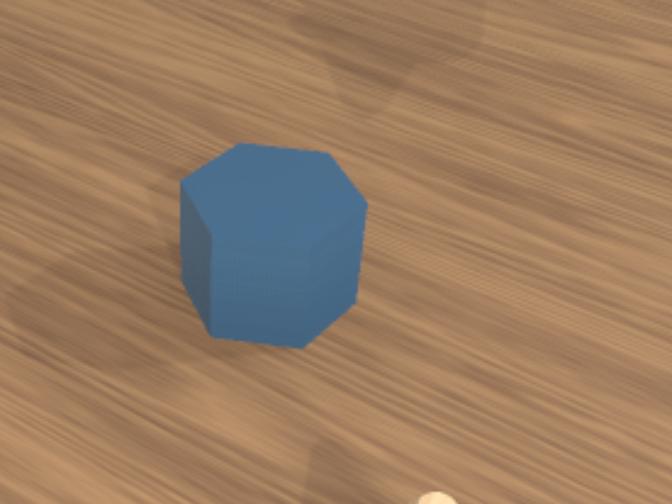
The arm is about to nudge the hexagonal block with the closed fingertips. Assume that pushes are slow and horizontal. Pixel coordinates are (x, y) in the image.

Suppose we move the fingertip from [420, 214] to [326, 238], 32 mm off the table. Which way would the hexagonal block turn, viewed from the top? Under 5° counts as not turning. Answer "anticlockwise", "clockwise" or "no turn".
clockwise
